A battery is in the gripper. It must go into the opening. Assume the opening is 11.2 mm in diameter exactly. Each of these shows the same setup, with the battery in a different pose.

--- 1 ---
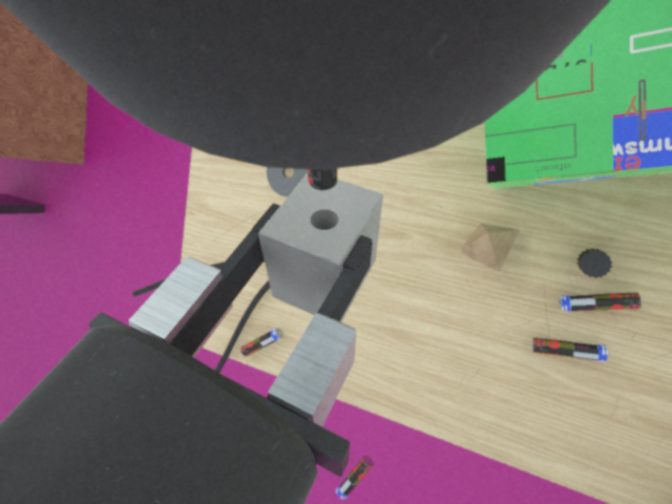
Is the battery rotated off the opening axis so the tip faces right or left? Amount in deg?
0.0°
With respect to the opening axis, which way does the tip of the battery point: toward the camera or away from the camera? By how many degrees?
0.1° toward
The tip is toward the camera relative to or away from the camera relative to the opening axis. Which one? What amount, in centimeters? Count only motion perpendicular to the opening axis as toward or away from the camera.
0.00 cm
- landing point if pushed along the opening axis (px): (324, 219)
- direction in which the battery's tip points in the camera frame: [0.00, 0.63, 0.78]
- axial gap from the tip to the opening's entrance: 1.98 cm

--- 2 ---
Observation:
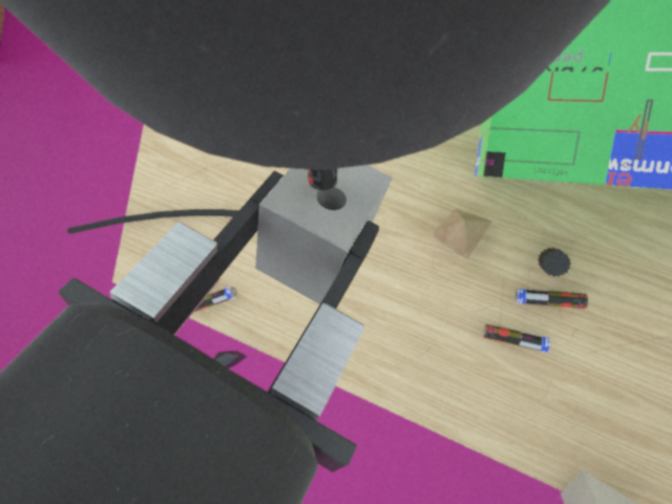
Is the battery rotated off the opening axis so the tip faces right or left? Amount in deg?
12.2° right
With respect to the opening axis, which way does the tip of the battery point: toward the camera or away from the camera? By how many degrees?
4.4° toward
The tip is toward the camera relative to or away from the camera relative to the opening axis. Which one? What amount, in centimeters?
0.22 cm away
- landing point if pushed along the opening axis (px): (320, 190)
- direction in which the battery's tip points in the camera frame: [0.00, 0.63, 0.78]
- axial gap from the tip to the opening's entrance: 0.50 cm

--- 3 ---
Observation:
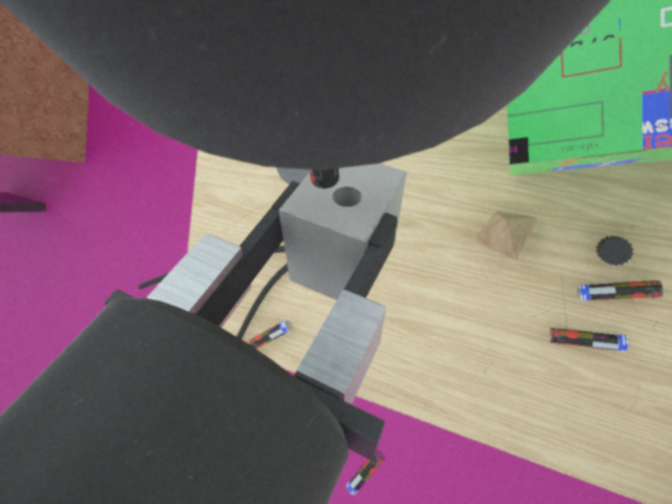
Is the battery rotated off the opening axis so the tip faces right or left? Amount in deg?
1.4° right
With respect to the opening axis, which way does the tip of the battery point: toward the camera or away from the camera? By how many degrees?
4.0° away
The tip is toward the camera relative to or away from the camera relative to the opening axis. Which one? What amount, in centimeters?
0.10 cm toward
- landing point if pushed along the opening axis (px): (325, 198)
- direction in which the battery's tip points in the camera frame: [0.03, 0.57, 0.82]
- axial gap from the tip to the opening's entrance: 0.96 cm

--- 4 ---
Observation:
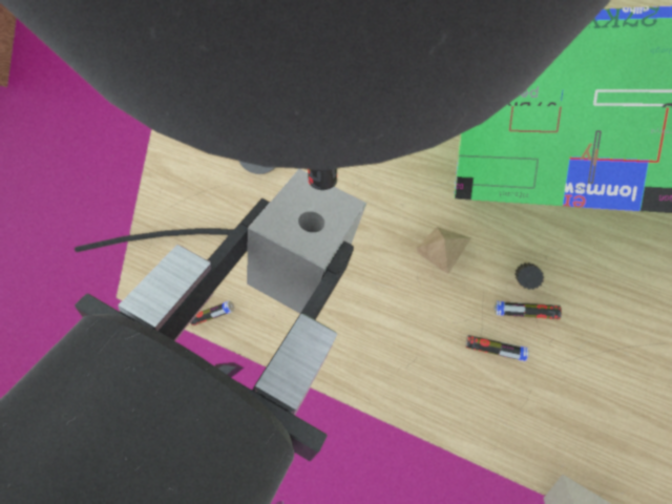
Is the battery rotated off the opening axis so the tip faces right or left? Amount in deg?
11.3° right
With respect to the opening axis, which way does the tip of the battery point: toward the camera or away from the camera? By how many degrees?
3.0° toward
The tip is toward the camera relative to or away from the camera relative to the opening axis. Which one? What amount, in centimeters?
0.33 cm toward
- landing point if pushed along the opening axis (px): (312, 228)
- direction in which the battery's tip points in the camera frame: [0.00, 0.63, 0.78]
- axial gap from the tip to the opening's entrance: 2.80 cm

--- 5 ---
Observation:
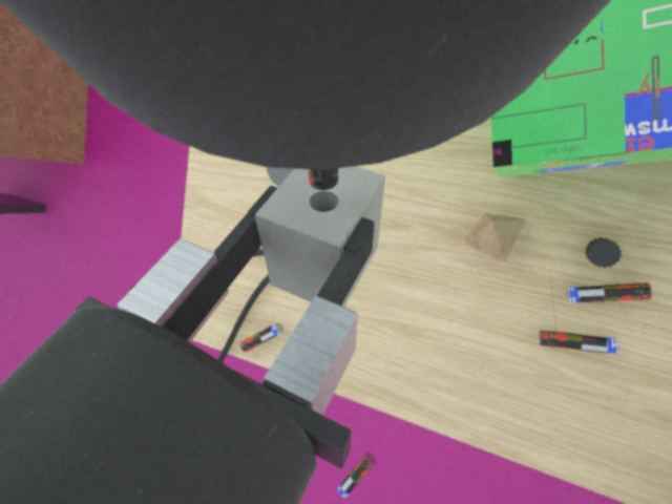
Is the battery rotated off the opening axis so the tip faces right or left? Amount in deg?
0.4° right
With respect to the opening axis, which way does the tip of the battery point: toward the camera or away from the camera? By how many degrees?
0.0°
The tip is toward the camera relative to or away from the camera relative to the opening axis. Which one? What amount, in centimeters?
0.03 cm toward
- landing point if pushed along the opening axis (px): (324, 201)
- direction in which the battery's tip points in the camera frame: [0.01, 0.63, 0.78]
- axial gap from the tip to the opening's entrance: 1.01 cm

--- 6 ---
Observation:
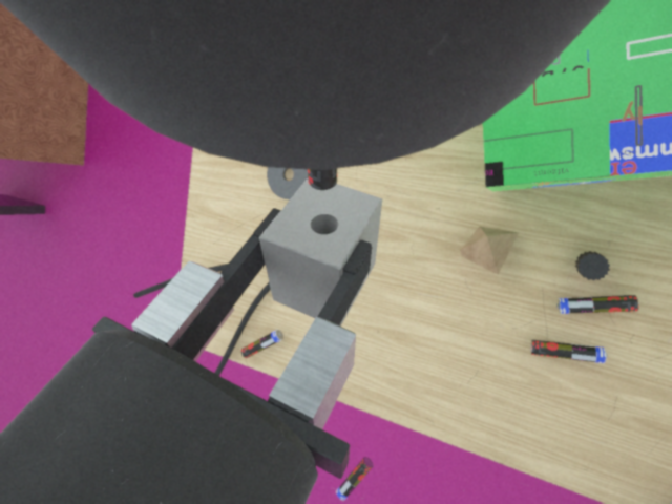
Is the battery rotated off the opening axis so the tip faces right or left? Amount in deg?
0.0°
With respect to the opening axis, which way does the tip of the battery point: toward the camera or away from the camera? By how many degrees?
0.0°
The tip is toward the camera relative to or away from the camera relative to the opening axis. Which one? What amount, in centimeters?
0.00 cm
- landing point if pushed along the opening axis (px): (324, 224)
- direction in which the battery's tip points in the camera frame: [0.00, 0.63, 0.78]
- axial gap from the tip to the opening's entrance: 2.25 cm

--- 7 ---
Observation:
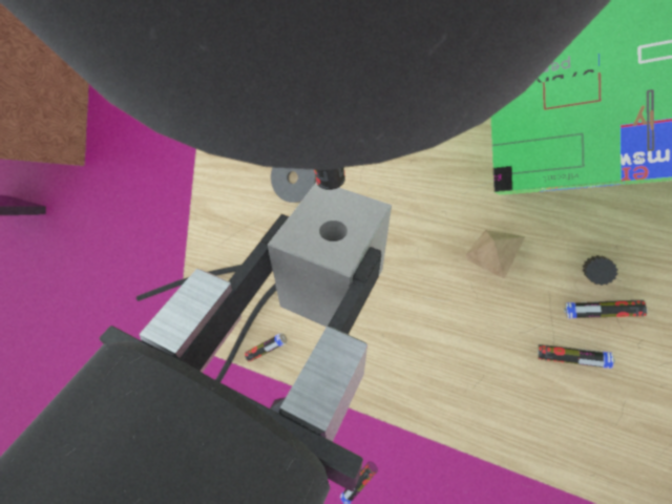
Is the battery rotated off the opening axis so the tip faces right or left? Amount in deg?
6.0° right
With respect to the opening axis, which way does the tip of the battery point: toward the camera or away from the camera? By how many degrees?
0.1° toward
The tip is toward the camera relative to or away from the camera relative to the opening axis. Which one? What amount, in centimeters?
0.36 cm away
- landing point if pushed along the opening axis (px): (331, 224)
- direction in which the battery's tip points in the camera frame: [0.11, 0.62, 0.77]
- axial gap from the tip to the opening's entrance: 2.27 cm

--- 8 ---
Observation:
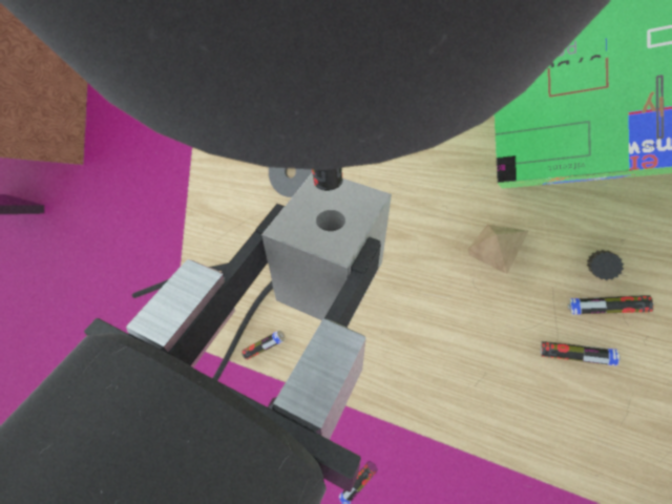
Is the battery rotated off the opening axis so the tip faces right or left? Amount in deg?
4.1° right
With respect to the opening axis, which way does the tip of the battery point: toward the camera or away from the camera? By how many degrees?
2.0° toward
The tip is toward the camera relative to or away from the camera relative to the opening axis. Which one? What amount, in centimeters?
0.42 cm away
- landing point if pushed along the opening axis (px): (329, 212)
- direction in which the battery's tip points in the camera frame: [0.07, 0.65, 0.75]
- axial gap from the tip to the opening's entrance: 1.54 cm
